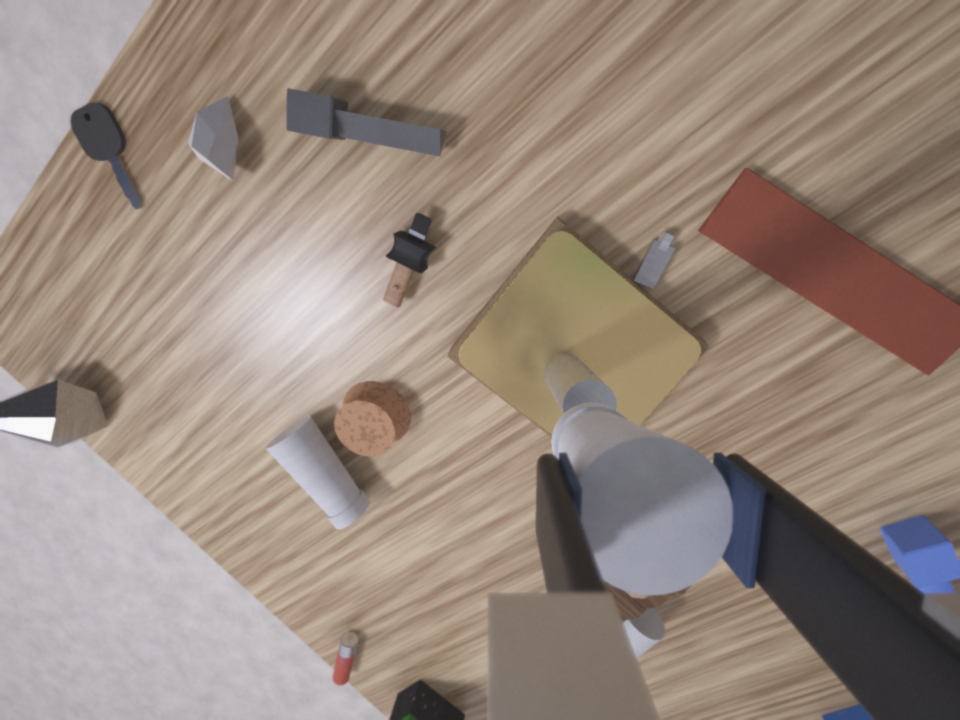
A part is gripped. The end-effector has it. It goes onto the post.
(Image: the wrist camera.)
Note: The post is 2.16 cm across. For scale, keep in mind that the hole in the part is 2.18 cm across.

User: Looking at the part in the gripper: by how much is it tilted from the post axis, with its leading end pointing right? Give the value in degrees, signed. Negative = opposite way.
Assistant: 2.5
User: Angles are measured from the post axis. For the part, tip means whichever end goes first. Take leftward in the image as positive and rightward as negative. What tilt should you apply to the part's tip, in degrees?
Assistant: 2.5°
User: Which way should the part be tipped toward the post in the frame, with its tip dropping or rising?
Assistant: rising
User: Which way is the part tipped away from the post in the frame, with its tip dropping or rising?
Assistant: dropping
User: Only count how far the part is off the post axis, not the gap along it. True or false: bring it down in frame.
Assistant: False
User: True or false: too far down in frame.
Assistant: True
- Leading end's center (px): [591, 441]
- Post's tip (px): [589, 406]
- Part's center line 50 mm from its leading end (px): [625, 484]
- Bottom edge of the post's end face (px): [588, 432]
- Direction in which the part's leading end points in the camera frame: [0.04, -0.05, 1.00]
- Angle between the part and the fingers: 8.7°
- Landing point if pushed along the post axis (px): [578, 420]
